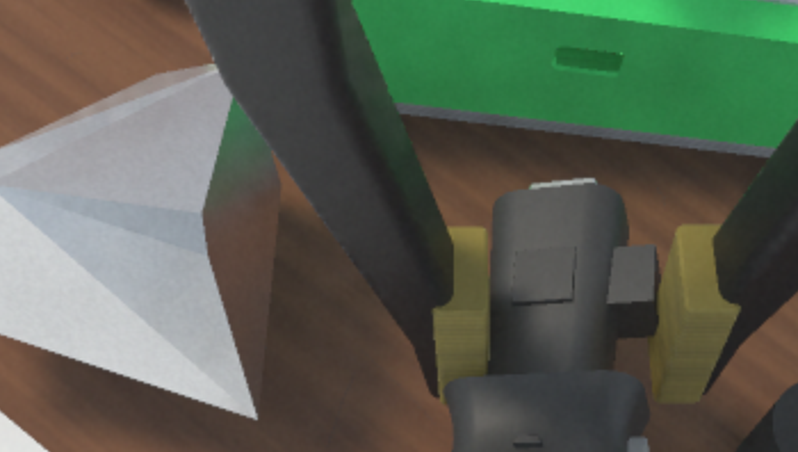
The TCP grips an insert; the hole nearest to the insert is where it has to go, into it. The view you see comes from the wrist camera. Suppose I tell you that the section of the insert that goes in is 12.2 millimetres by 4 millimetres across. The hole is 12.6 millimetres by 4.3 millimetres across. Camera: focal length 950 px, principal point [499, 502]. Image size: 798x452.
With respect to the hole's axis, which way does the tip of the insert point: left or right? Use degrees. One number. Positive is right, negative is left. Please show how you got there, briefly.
Tip at [564, 188]
50 mm back along its center line: [544, 442]
If it were straight, that would be at [565, 440]
The difference has a component of 21.5 px left
At about 6.33 px/mm, that's 21.5 / 6.33 = 3.4 mm
Its back end leans asin(3.4 / 50) = 4° that way, so its tip points right
=> 4

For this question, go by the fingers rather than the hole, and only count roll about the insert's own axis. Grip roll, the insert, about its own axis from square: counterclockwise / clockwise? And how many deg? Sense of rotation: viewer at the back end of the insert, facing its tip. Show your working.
Across its tip, its midline runs from [532, 191] to [596, 184]
Square in the fingers, that would run from [531, 185] to [596, 190]
So it's rolled about 16° counterclockwise
=> counterclockwise, 16°

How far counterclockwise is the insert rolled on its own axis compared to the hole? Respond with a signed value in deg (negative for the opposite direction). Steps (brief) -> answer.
Across its tip, its midline runs from [532, 191] to [596, 184]
Matched to the hole, that would run from [532, 182] to [596, 193]
So it's rolled about 22° counterclockwise
=> 22

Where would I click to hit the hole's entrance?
[588, 61]

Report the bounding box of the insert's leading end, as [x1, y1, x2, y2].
[530, 177, 598, 198]

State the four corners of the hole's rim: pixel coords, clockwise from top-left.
[558, 48], [624, 56], [618, 75], [553, 66]

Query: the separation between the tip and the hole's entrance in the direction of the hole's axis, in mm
29.0 mm

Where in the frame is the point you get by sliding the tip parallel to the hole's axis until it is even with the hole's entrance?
[563, 66]
